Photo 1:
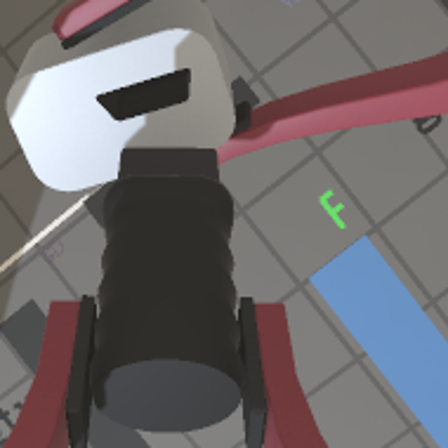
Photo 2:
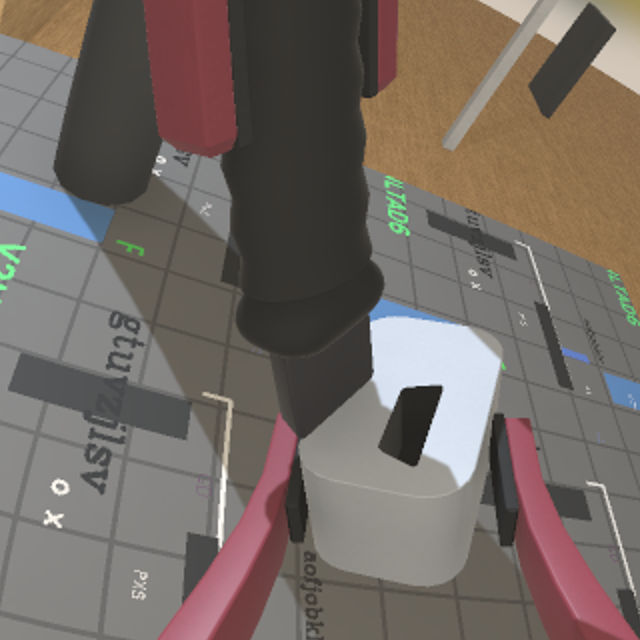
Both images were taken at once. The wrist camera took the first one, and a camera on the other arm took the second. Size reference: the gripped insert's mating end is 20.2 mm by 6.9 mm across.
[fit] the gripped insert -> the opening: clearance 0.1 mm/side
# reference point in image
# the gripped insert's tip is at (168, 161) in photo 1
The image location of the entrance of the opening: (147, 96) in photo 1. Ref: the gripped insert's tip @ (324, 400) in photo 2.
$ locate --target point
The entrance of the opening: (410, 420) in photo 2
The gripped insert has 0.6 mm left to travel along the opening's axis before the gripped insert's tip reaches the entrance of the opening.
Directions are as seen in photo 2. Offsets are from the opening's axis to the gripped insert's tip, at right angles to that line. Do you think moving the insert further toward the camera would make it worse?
No
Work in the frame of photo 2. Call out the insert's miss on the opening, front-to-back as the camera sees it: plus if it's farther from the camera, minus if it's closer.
+5.4 mm
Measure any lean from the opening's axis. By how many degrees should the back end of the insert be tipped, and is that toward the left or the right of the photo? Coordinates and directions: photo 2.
2°, toward the right.
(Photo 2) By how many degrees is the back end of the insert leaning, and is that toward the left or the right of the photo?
2°, toward the left.
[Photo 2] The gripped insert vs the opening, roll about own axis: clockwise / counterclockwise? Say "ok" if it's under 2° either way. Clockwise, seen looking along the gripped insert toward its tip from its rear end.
Clockwise
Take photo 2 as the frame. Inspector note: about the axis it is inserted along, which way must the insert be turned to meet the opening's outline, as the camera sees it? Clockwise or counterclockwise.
counterclockwise
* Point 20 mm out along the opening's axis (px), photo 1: (142, 140)
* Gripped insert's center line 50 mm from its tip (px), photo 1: (167, 318)
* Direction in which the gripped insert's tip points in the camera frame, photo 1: [-0.06, -0.53, 0.84]
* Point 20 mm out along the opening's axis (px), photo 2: (411, 321)
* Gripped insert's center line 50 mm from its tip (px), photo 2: (292, 111)
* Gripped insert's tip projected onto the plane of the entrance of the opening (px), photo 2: (325, 403)
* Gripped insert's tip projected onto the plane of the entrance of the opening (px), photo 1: (169, 159)
